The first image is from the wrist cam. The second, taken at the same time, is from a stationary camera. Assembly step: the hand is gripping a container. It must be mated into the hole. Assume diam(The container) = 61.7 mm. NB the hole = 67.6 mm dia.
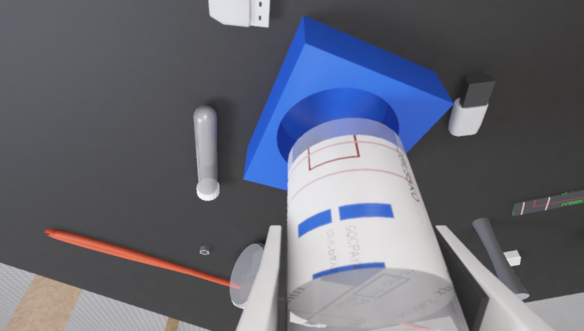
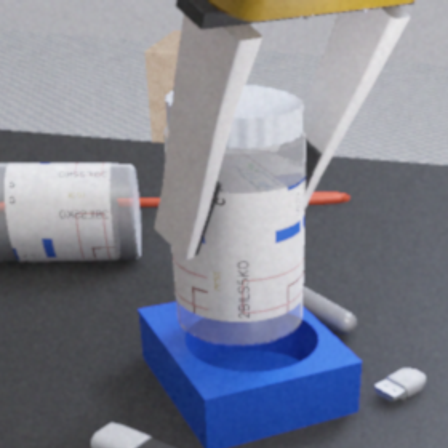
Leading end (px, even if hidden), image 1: (344, 160)
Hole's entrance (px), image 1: (336, 140)
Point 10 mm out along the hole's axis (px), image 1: (338, 152)
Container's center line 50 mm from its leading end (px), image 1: (357, 243)
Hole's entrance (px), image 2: (252, 337)
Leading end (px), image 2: (240, 317)
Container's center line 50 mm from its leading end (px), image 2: (238, 223)
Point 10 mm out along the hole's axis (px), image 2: (252, 320)
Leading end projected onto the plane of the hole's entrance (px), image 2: (240, 337)
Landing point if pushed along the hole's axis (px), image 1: (342, 146)
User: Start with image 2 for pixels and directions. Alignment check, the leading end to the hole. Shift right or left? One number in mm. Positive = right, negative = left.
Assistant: 5.9
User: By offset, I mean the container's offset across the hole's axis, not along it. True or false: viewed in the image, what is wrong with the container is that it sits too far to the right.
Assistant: False
